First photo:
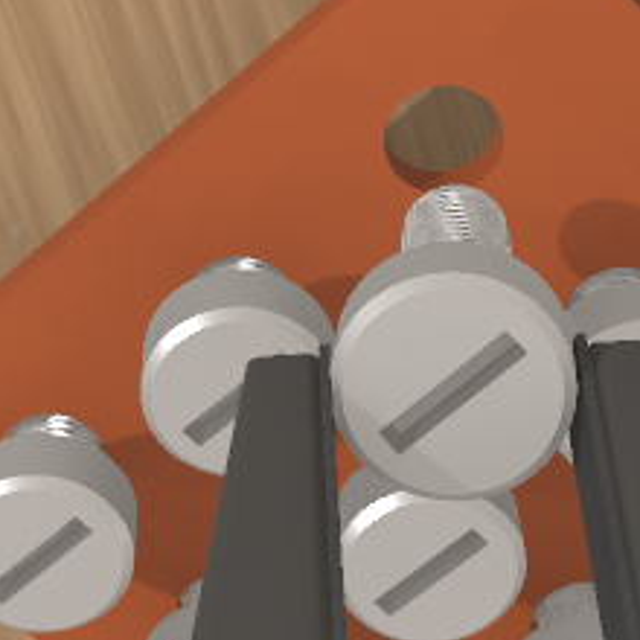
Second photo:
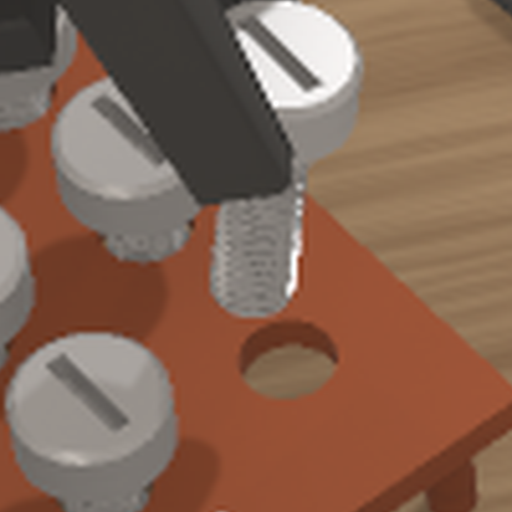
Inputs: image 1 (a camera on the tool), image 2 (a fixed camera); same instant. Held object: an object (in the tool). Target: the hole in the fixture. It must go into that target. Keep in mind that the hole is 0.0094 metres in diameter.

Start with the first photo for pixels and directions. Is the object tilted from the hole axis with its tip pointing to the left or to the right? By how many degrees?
right, 4°

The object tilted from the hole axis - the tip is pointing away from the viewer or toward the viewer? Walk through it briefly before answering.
Tip at (456, 233)
30 mm back along its center line: (452, 384)
If it were straight, that would be at (495, 453)
The difference has a component of 71.3 px toward the viewer
At about 13.62 px/mm, that's 71.3 / 13.62 = 5.2 mm
Its rear end leans asin(5.2 / 30) = 10° that way, so its tip points away from the viewer
Final answer: away

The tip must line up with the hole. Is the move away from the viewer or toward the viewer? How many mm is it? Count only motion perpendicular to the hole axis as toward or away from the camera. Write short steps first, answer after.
The first photo: tip at (456, 233), hole at (444, 140)
The second photo: tip at (251, 288), hole at (287, 359)
Let g be the gap along the axis, d the offset away from the first photo's camera, and s the offset to the right in the first photo
s ≈ -0.4 mm
In the first photo it looks 7.0 mm out along the axis: 0.43 g + 0.9 d = 7.0
In the second photo it looks 7.0 mm out along the axis: 0.61 g - 0.01 d - 0.79 s = 7.0
Solving: g = 11.0 mm, d = 2.5 mm
Final answer: toward, 2.5 mm
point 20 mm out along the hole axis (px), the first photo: (466, 260)
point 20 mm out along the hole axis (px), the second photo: (269, 228)
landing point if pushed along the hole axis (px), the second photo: (261, 360)
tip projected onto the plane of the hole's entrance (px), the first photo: (444, 168)
